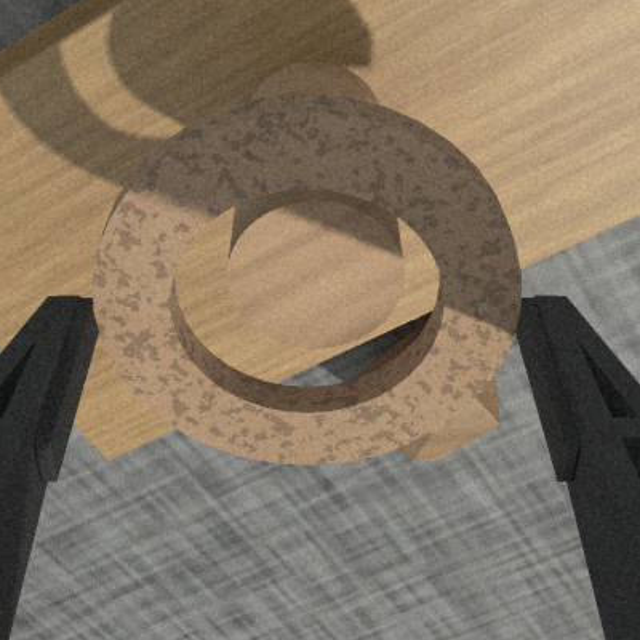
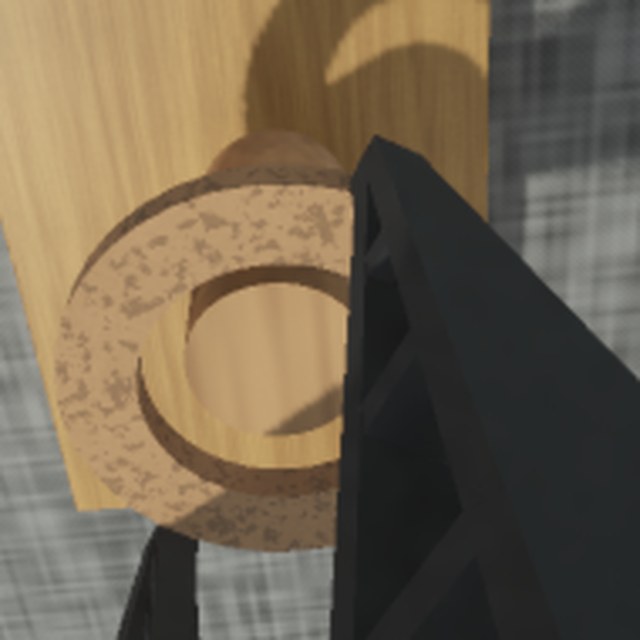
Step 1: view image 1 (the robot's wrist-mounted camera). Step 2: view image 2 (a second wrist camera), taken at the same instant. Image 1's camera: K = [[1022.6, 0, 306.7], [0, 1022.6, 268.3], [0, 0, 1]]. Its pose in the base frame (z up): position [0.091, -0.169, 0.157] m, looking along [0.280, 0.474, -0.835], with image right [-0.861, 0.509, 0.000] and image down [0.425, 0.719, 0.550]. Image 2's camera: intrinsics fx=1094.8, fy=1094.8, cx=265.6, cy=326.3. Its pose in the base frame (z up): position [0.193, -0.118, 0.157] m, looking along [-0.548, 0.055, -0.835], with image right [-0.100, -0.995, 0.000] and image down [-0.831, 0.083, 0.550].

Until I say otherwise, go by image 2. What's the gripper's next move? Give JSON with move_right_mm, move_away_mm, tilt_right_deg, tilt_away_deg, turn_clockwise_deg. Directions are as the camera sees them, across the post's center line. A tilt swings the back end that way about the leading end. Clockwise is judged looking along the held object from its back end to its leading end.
{"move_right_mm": -0.3, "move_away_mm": 1.0, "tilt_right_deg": 0, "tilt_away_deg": 0, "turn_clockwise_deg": 0}
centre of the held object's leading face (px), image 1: (307, 284)
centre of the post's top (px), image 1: (316, 278)
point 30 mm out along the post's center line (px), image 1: (318, 462)
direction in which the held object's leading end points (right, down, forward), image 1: [0.00, -0.55, 0.84]
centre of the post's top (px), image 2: (277, 363)
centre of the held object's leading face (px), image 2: (280, 362)
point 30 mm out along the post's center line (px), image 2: (280, 563)
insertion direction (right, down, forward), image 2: [0.00, -0.55, 0.83]
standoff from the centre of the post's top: 1.2 mm
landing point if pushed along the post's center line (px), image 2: (280, 356)
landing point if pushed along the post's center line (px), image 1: (307, 279)
